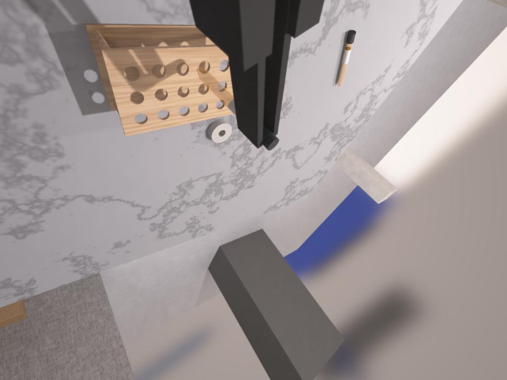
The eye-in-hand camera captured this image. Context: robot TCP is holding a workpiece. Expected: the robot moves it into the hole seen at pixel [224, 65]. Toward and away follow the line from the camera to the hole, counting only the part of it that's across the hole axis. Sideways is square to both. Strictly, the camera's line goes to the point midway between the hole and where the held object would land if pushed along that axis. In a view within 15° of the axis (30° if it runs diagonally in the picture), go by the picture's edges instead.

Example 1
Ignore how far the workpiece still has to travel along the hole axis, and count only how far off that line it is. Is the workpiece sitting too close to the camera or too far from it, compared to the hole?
Too close

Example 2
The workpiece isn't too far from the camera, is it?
No, it isn't.

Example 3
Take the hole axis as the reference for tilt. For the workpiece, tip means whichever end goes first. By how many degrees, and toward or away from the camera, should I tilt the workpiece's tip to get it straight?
11 degrees, away from the camera.

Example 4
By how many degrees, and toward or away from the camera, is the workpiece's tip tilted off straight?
11 degrees, toward the camera.

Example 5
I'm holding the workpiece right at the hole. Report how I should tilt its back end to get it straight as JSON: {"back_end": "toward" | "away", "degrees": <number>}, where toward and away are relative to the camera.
{"back_end": "toward", "degrees": 11}

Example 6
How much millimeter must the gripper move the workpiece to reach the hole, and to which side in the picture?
17 mm to the right

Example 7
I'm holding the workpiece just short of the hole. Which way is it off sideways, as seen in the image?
Left.

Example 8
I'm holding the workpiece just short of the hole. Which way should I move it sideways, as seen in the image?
Right.
